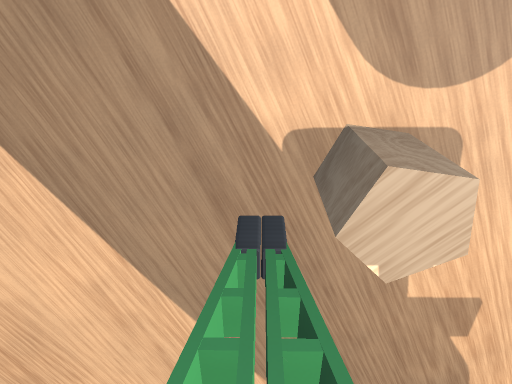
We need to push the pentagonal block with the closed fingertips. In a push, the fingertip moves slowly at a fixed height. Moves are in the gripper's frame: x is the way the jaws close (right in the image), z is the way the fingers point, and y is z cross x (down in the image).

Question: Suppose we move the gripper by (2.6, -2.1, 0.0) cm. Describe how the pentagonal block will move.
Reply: It slides, and turns clockwise by about 25° (seen from above).
